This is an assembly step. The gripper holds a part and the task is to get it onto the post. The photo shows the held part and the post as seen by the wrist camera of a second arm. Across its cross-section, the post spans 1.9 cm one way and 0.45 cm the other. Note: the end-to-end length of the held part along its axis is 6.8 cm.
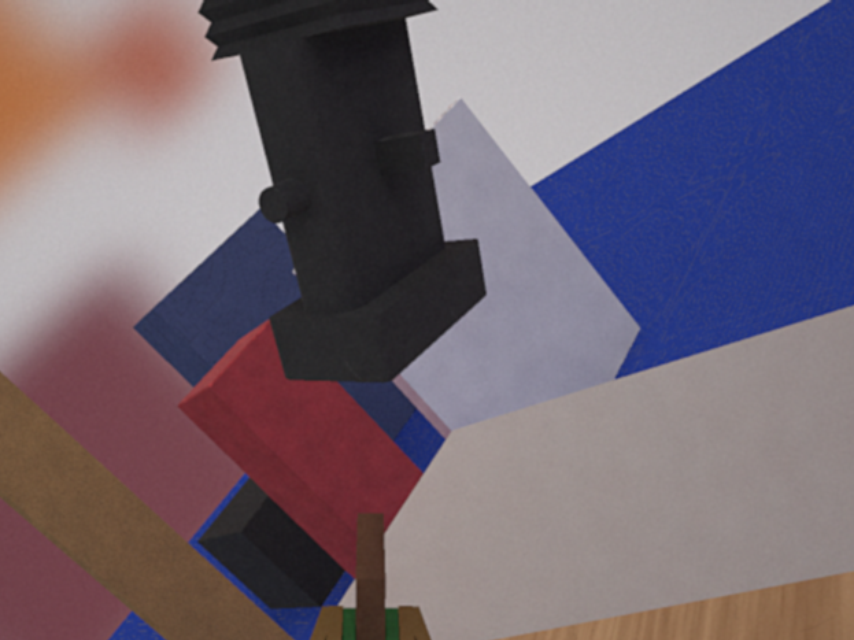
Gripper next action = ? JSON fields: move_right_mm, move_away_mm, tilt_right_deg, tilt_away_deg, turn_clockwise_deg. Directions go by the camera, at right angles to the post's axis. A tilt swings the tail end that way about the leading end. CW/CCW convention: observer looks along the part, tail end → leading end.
{"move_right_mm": -3.1, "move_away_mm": 4.2, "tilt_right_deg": 12, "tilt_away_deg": 1, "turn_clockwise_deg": -30}

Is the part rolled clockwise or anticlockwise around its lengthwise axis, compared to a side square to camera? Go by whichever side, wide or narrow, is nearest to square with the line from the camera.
Clockwise

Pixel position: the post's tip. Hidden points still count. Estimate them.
[370, 544]

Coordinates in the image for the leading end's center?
[392, 334]

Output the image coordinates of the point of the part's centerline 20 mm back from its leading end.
[361, 188]

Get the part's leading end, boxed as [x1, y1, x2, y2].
[282, 294, 489, 384]

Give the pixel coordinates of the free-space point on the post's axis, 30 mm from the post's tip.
[370, 367]

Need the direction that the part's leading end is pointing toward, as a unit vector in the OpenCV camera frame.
[0.21, 0.89, 0.40]

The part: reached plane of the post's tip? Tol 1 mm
No

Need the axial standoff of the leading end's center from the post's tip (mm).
36.3

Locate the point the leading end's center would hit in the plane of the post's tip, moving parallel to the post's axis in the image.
[390, 558]
